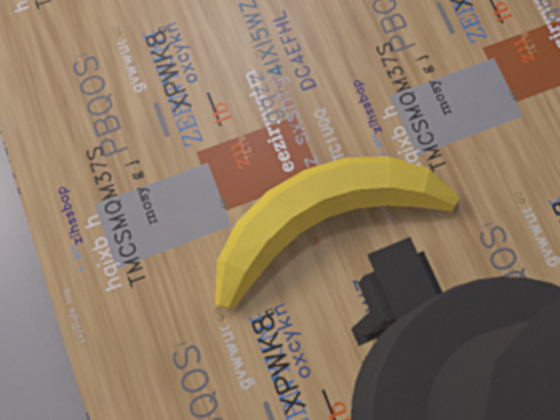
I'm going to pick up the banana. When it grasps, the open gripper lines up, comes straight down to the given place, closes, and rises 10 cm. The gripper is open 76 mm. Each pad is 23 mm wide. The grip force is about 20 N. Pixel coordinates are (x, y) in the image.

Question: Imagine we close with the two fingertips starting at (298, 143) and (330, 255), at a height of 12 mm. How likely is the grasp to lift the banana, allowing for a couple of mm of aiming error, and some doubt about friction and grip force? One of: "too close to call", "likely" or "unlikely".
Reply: too close to call
